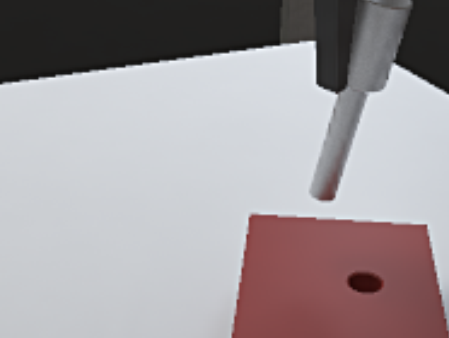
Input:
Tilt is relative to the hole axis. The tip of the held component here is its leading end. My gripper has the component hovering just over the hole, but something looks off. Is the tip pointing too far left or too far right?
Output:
Too far left.
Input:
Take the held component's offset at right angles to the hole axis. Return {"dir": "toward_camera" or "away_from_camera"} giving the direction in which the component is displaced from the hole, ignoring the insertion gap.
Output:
{"dir": "away_from_camera"}
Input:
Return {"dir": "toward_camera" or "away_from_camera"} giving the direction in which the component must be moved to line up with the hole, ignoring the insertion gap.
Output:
{"dir": "toward_camera"}
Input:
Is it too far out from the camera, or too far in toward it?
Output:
Too far out from the camera, 14 mm.
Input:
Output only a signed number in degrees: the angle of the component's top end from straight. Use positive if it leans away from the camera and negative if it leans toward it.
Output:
-4
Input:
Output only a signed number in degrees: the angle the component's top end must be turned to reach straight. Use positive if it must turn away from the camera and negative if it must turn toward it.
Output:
4
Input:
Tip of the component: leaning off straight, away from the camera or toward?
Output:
Away
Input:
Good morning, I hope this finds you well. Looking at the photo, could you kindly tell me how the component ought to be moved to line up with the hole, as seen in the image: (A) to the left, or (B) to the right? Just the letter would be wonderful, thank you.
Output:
B
